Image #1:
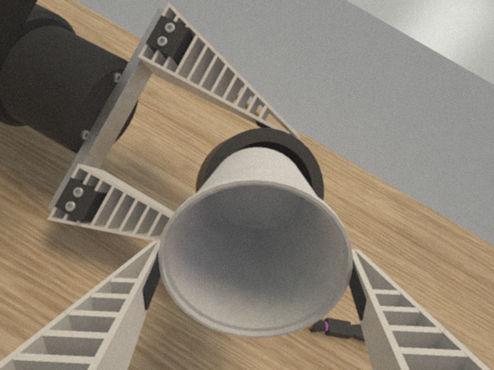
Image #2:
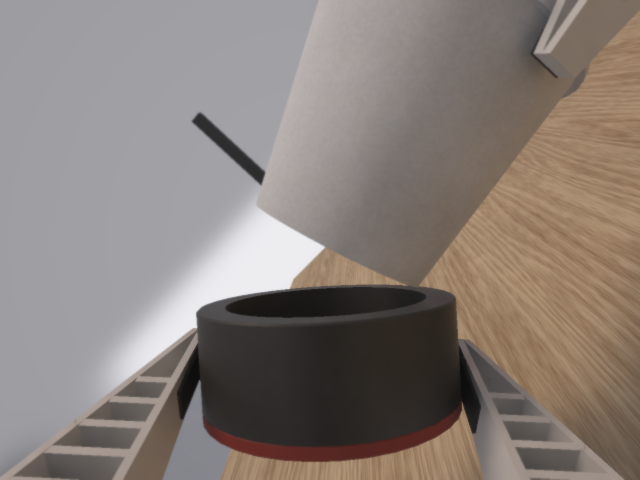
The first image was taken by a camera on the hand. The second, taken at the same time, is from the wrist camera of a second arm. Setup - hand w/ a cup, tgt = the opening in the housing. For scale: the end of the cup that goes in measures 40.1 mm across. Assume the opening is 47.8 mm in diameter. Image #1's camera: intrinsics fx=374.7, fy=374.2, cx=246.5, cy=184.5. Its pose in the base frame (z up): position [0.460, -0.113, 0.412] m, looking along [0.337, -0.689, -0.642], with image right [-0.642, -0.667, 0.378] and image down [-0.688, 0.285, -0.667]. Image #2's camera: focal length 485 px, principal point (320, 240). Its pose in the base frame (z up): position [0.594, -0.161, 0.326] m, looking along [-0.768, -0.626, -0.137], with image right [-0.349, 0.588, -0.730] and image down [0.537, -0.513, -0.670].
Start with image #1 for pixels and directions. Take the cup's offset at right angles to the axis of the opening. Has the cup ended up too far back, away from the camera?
No
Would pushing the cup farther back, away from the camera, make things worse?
No
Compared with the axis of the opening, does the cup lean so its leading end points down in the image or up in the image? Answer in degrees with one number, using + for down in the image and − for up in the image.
-26
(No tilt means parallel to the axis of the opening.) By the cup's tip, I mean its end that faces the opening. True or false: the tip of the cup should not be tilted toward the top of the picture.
True
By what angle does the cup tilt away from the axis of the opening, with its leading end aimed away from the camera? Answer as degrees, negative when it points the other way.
16
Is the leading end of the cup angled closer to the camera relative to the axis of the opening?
No
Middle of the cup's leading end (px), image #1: (257, 191)
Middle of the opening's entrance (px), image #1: (266, 191)
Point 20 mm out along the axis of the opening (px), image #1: (281, 192)
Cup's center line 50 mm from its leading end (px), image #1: (254, 262)
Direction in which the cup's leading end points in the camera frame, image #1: [0.04, -0.43, 0.90]
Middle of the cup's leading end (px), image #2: (337, 244)
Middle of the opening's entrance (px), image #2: (325, 299)
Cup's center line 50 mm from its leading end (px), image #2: (442, 38)
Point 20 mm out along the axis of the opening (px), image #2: (320, 216)
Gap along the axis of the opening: 13.3 mm
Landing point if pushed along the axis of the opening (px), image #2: (340, 303)
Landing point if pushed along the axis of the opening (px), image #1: (249, 190)
